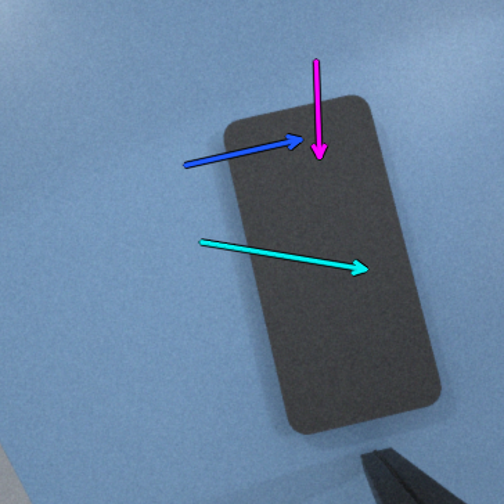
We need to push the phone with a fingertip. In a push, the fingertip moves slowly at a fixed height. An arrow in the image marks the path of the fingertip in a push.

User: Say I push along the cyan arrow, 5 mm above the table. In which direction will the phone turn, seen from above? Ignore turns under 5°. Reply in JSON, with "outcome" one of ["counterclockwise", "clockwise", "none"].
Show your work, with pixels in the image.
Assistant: The push goes from (201, 242) to (365, 269).
In the image, it goes mostly right.
The center of mass is at (328, 260).
The push's line passes through the center of mass.
Pushing right, through the center of mass, slides it with almost no turn.
Answer: {"outcome": "none"}
